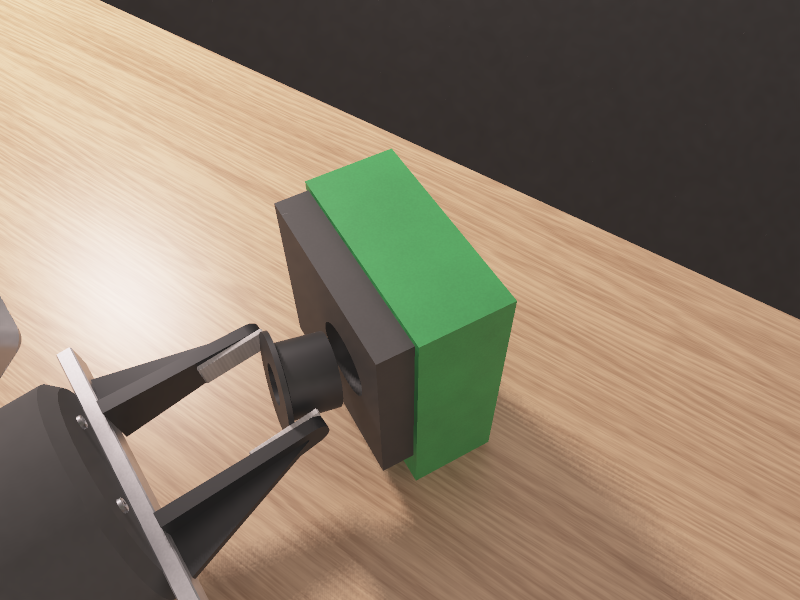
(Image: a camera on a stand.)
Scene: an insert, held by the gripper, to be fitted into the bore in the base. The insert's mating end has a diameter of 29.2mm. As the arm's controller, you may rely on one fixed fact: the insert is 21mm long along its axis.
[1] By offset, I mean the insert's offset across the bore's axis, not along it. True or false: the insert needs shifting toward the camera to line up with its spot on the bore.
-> True
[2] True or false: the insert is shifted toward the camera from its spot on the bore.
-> False
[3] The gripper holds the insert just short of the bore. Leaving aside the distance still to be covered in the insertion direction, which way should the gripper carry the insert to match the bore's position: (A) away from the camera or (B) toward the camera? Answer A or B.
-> B
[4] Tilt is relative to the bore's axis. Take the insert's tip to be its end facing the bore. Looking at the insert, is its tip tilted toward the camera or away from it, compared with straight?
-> away
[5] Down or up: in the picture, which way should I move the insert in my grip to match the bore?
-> up
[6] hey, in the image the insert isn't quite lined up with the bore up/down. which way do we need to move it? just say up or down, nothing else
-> up
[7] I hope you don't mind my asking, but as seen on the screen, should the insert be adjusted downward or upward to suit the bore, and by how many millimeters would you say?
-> Upward, 1.2 mm
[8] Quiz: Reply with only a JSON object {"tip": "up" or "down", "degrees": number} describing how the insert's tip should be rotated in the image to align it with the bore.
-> {"tip": "up", "degrees": 9}
